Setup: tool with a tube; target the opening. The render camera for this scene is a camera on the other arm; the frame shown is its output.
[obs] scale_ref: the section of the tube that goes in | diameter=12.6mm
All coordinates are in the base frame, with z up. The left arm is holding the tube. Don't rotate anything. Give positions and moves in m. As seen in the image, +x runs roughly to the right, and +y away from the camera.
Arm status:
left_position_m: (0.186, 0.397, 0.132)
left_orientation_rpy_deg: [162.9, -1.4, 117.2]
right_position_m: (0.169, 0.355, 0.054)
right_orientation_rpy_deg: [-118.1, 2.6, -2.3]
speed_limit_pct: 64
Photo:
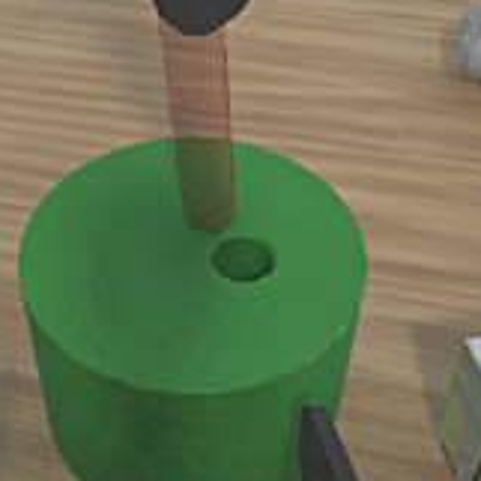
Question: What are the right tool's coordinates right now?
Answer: (0.169, 0.355, 0.054)
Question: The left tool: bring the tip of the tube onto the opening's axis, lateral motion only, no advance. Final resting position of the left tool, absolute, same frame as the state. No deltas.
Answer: (0.193, 0.387, 0.132)
